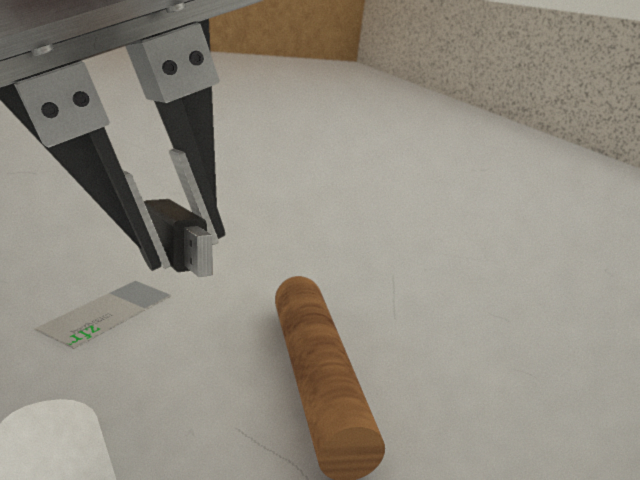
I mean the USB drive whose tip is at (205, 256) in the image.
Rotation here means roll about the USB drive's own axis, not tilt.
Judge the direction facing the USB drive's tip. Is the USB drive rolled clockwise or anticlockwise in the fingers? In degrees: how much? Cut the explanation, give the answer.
clockwise, 20.3°
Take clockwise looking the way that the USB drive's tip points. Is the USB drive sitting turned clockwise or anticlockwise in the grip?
anticlockwise
